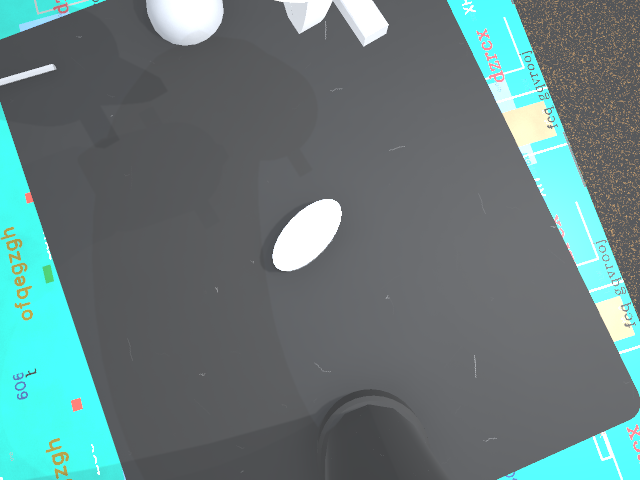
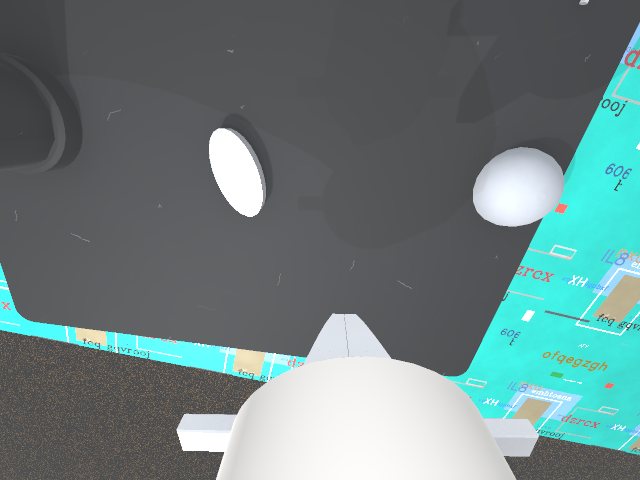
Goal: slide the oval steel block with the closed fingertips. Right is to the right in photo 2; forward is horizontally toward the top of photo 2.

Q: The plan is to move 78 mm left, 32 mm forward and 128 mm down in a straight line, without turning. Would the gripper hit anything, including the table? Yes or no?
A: Yes
